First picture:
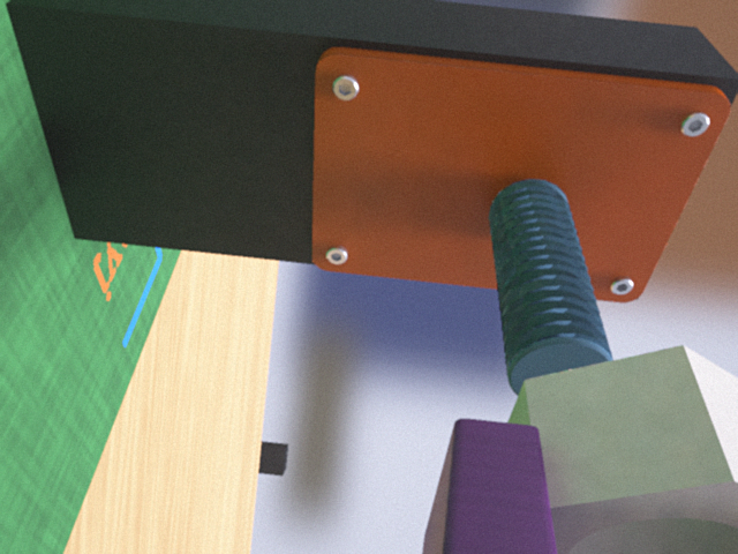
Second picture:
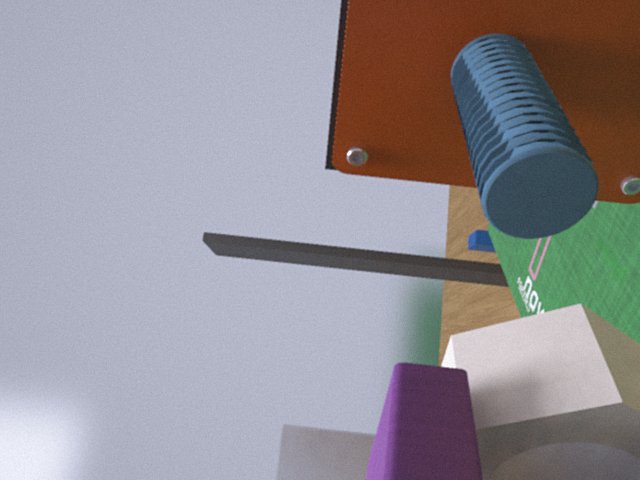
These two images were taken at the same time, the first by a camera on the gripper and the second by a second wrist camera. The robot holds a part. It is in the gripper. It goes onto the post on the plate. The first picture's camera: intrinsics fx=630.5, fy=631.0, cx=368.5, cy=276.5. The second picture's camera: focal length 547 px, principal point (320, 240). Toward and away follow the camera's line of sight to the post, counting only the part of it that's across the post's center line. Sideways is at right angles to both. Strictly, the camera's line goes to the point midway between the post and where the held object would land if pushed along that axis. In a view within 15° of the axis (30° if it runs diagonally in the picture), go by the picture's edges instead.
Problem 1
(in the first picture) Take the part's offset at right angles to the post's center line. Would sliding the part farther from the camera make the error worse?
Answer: No
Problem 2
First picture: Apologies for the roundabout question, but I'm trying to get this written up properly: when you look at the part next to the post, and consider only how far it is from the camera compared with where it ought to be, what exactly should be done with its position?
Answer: Move it farther from the camera
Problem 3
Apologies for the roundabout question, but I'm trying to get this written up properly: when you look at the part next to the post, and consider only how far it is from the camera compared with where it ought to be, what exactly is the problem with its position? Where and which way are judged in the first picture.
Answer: It's too close to the camera
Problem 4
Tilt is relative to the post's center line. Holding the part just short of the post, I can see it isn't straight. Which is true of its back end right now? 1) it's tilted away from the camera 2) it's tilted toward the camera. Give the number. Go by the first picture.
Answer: 1
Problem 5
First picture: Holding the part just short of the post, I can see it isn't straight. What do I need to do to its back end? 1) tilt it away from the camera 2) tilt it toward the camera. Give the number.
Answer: 2
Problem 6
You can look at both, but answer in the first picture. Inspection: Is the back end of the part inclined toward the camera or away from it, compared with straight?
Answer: The back end is inclined 4° away from the camera.
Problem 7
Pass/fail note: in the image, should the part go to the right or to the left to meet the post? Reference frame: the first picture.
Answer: To the left
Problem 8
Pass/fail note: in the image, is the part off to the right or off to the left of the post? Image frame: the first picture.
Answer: Off to the right
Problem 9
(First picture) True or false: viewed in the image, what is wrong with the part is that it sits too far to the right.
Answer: True
